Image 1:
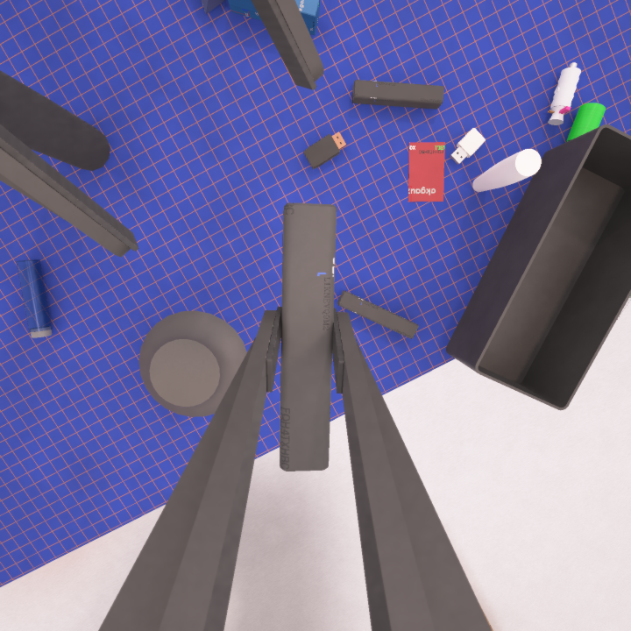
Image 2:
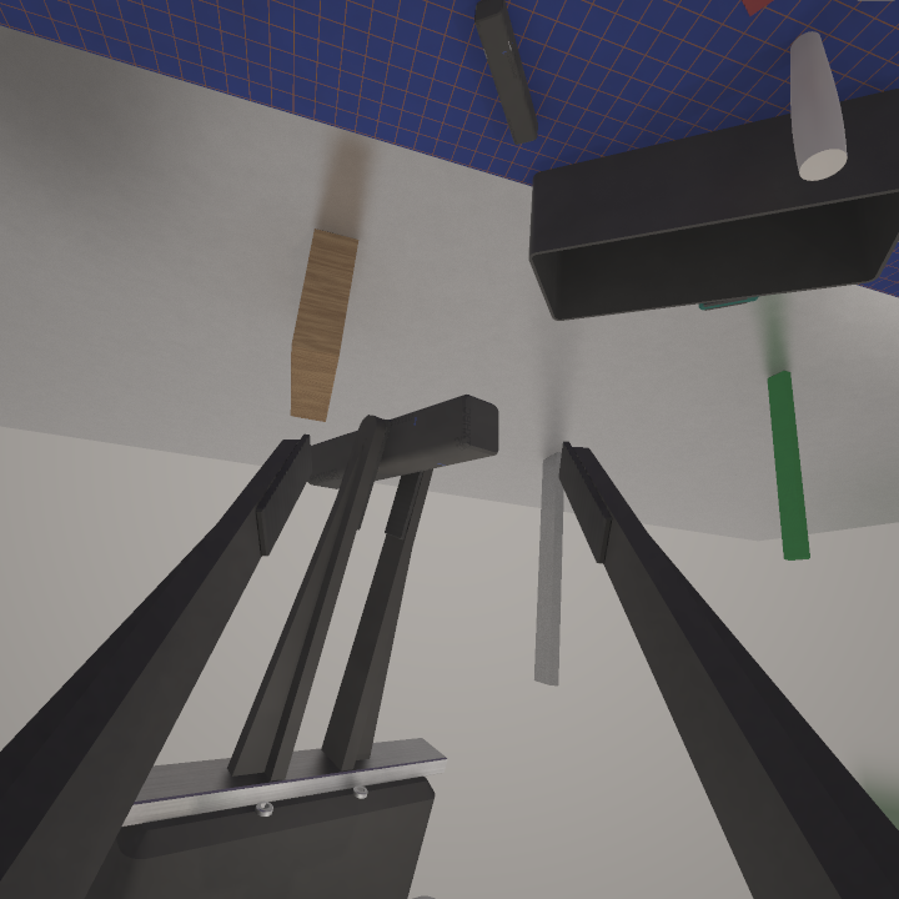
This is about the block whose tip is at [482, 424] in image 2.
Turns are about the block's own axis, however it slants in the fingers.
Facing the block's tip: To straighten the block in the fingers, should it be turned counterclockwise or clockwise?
Clockwise
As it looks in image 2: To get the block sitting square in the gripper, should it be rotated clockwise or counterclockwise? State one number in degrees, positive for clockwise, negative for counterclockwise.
5
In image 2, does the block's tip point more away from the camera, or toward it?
Toward
